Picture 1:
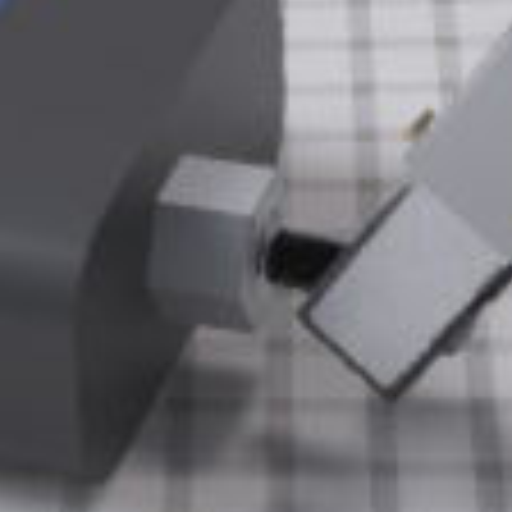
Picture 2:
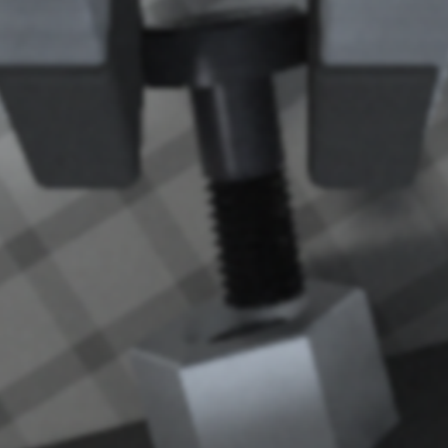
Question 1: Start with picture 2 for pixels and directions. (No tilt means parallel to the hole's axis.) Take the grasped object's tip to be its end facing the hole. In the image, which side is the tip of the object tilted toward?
Left
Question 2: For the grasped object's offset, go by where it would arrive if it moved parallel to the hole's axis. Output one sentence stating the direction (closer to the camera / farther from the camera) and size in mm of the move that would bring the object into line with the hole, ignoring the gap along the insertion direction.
Move it 1.8 mm farther from the camera.
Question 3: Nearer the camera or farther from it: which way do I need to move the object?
Farther from it.
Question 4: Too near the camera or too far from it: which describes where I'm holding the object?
Too near the camera.
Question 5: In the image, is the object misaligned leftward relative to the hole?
No
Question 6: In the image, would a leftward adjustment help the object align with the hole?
Yes
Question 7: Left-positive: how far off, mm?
-2.3 mm
